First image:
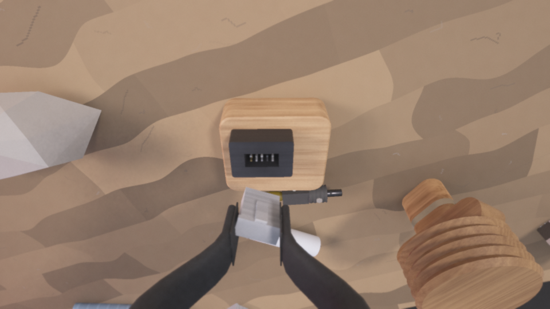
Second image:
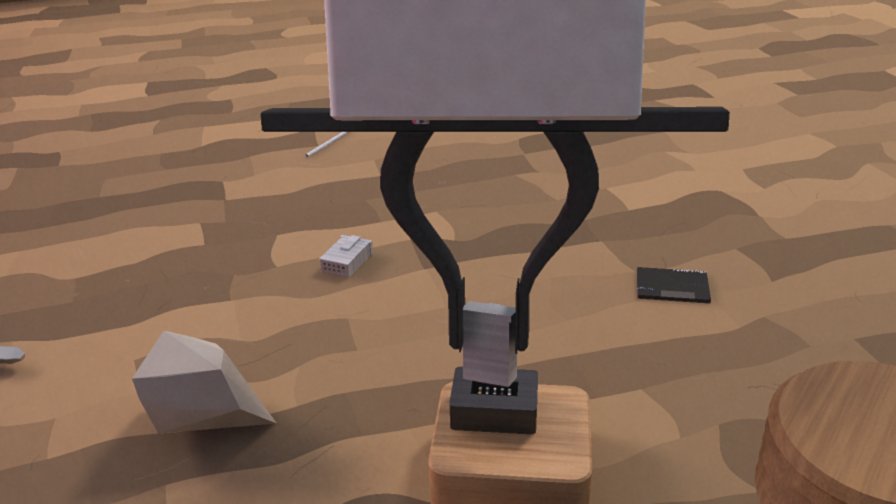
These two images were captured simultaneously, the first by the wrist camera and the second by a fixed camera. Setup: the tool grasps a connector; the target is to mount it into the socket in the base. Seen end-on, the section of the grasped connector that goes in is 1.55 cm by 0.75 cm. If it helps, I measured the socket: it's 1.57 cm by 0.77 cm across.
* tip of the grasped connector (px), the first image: [260, 198]
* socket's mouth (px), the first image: [261, 160]
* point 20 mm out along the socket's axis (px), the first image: [260, 191]
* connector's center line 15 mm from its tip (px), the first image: [258, 217]
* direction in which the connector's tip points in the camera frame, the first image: [0.00, -0.40, 0.92]
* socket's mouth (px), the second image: [494, 387]
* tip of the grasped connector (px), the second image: [490, 378]
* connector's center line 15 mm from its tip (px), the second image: [489, 334]
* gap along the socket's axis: 13 mm
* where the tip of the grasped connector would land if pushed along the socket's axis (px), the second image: [490, 409]
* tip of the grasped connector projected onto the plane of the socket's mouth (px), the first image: [261, 178]

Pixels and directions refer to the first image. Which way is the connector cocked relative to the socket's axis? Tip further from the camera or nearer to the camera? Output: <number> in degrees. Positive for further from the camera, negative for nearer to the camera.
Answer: +14

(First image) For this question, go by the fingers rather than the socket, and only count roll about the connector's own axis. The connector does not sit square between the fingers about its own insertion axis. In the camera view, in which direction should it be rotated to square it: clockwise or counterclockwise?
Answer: Counterclockwise

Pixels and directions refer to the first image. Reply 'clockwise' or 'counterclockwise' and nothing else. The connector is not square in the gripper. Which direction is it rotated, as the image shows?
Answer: clockwise

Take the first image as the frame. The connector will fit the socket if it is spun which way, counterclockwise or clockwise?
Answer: counterclockwise

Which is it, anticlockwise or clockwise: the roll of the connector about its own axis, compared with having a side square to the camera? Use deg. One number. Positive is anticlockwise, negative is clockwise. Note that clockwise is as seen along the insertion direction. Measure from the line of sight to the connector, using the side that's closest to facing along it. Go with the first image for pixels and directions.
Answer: -12

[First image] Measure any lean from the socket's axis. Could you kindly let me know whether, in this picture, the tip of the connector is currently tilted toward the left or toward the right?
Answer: The tip is tilted toward the right.

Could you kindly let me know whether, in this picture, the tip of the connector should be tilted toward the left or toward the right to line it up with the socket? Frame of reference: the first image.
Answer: The tip should be tilted toward the left.

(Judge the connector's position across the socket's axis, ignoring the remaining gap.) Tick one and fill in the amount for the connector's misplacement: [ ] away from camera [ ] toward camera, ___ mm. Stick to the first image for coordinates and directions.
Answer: Away from camera, 11 mm

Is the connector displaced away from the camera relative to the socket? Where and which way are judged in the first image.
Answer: Yes
